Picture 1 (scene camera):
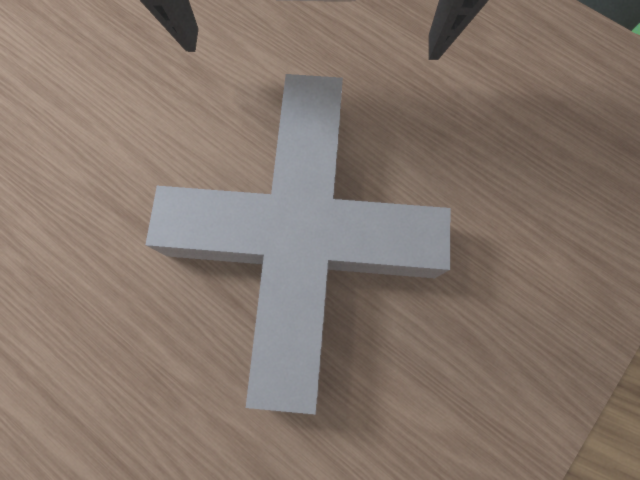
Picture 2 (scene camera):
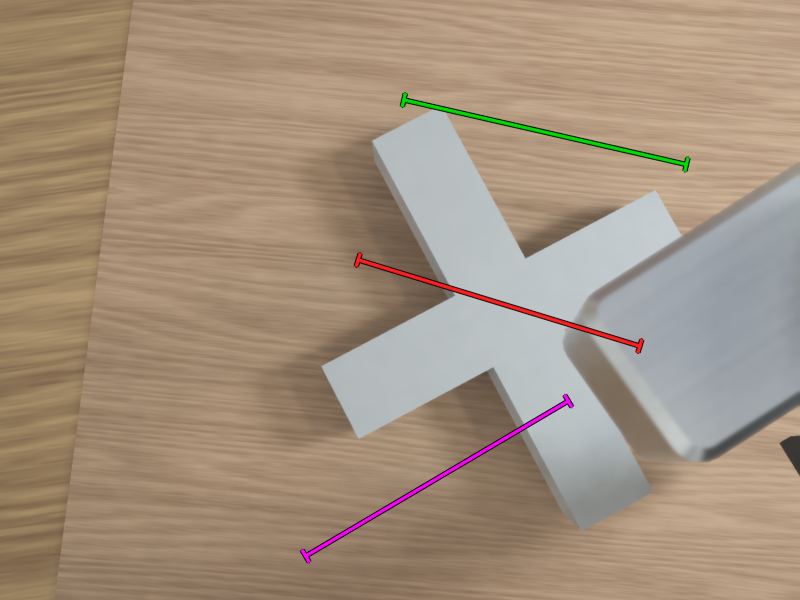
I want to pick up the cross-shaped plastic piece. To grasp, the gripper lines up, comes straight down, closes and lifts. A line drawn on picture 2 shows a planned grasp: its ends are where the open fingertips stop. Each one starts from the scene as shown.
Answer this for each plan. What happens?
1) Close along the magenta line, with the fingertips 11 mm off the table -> A finger hits the cross-shaped plastic piece on the way in.
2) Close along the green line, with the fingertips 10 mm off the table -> A finger catches its edge, and pushes it aside.
